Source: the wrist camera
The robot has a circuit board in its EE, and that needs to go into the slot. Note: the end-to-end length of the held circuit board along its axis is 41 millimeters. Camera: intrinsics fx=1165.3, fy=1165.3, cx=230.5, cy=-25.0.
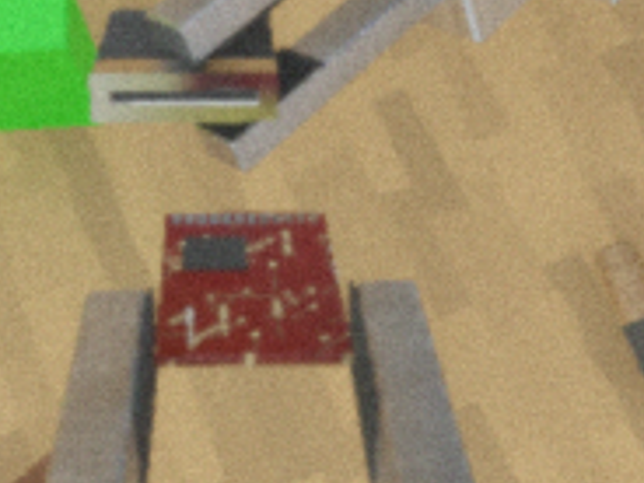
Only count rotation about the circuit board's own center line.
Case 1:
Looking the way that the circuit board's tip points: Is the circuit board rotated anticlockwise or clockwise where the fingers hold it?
Clockwise

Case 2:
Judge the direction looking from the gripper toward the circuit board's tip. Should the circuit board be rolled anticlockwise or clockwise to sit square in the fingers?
Anticlockwise

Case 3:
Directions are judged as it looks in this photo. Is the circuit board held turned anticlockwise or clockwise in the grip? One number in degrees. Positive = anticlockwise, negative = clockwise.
-2
